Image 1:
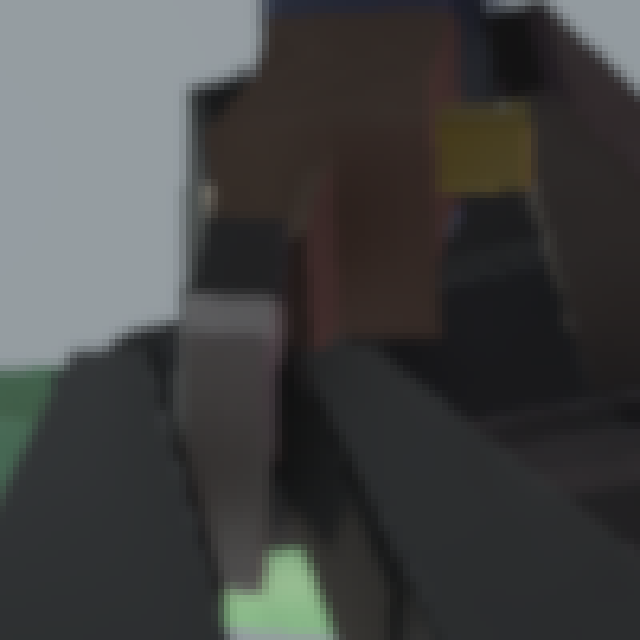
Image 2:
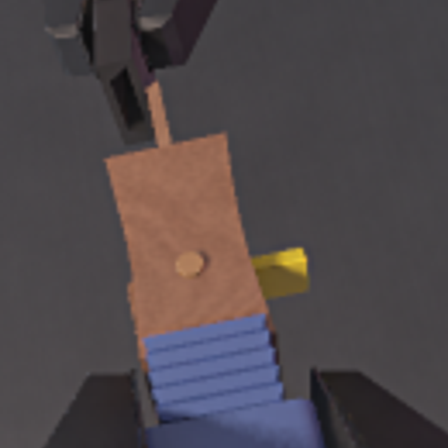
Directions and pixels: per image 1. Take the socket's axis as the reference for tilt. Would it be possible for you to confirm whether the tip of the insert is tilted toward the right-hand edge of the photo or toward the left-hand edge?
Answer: It is tilted toward the left-hand edge.
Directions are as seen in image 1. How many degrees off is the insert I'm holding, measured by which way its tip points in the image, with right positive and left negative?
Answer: -4.8°
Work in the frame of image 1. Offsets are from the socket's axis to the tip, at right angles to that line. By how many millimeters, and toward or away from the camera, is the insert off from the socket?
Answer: 2.3 mm toward the camera.
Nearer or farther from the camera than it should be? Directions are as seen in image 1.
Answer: nearer
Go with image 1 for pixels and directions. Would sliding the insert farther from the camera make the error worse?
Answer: No
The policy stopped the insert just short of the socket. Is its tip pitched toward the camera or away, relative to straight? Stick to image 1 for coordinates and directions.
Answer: Its tip is pitched away from the camera.
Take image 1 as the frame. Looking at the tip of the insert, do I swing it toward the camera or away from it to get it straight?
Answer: Toward
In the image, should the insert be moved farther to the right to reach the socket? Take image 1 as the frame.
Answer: No
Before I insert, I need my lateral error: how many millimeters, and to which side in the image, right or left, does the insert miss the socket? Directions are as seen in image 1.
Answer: 3.7 mm, right
